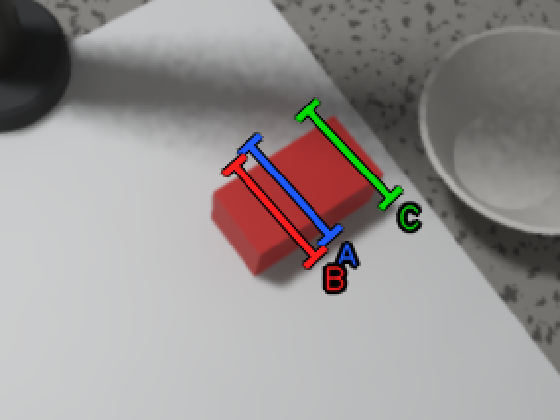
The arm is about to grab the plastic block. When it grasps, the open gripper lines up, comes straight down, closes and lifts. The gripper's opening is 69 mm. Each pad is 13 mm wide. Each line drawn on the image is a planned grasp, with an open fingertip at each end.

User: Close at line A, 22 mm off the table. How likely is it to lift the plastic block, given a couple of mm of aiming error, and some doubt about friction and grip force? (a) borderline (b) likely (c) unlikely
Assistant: b
